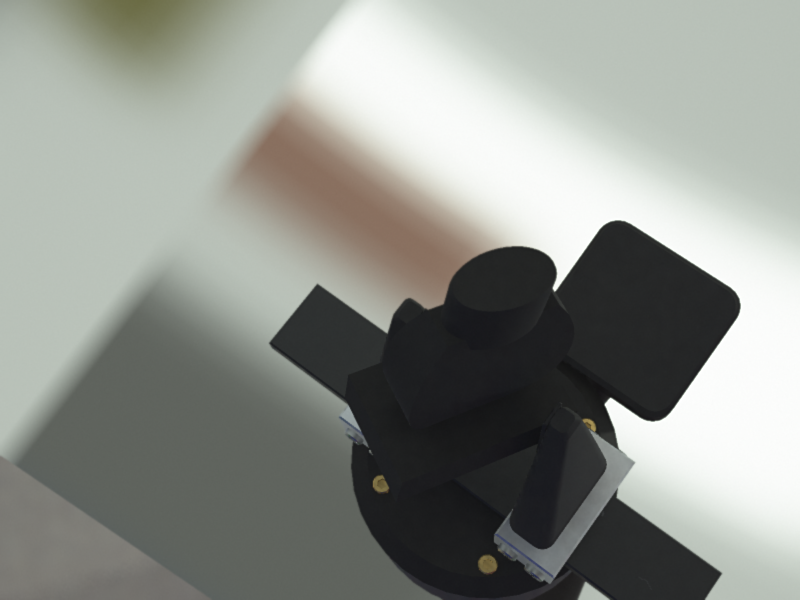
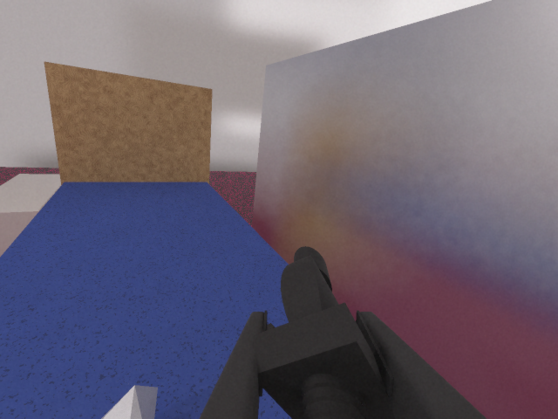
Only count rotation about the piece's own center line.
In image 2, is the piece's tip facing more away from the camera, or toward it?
Away
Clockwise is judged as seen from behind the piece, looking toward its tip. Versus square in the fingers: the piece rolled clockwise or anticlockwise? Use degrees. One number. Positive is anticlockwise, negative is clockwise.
27
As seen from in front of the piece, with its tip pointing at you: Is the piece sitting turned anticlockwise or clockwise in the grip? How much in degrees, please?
27° clockwise
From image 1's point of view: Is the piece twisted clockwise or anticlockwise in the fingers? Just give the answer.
Clockwise
